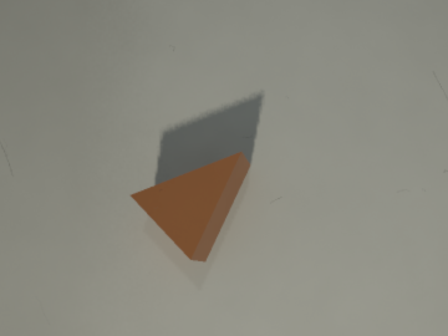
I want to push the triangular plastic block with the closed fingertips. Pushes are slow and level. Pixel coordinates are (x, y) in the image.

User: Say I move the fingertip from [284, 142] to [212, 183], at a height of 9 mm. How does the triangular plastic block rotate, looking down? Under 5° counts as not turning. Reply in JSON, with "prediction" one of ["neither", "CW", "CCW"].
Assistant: {"prediction": "CCW"}

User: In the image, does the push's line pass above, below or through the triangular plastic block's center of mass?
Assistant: Above it

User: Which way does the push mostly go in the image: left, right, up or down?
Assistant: left
